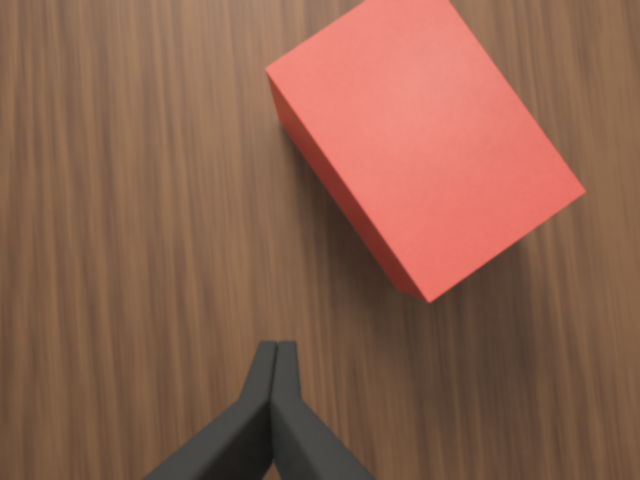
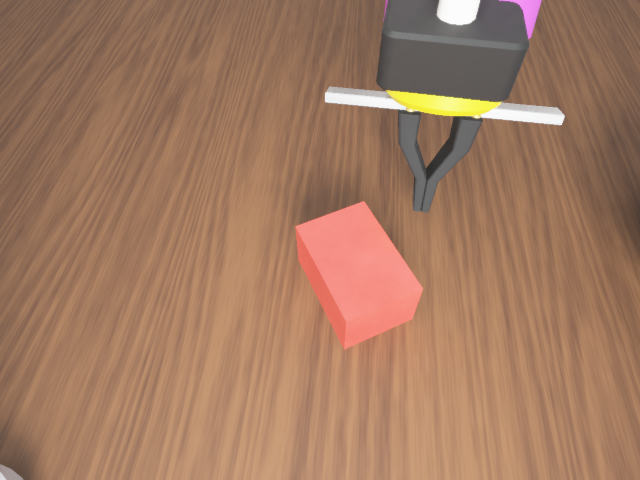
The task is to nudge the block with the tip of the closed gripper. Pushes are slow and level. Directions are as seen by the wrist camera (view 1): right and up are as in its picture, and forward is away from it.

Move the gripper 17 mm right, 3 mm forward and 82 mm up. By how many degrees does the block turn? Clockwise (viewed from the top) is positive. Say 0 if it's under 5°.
28

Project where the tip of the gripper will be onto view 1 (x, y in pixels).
(339, 76)

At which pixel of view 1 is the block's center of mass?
(407, 150)
